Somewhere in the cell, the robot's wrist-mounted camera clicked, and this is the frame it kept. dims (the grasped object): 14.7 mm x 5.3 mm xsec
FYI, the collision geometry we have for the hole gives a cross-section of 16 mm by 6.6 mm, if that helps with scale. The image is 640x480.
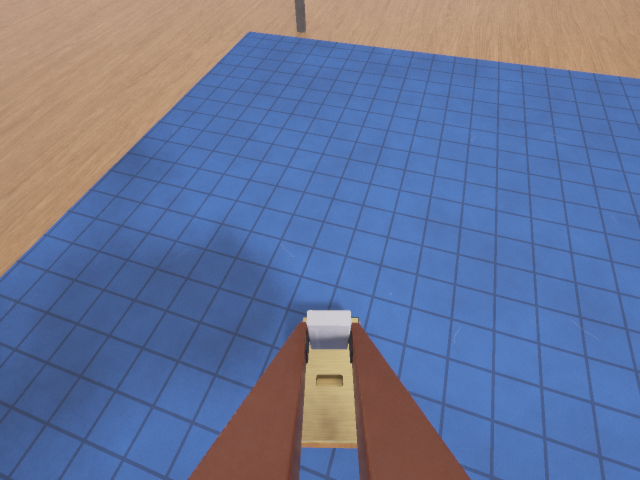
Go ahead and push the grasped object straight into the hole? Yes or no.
Yes. It's lined up and straight, so guide it straight in.
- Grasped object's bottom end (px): [329, 342]
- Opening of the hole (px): [329, 380]
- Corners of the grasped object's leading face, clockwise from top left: [310, 336], [347, 336], [347, 349], [310, 349]
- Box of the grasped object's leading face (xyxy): [310, 336, 347, 349]
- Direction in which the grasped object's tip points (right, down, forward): [0.03, 0.57, 0.82]
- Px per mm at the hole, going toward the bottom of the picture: 1.8
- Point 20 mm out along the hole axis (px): [329, 372]
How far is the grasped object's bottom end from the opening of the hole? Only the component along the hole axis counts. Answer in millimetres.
Unclear when looking along the axis: probably 57 to 78 mm. A look from the side would settle it.
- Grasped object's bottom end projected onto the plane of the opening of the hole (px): [329, 380]
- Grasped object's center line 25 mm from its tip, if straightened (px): [328, 319]
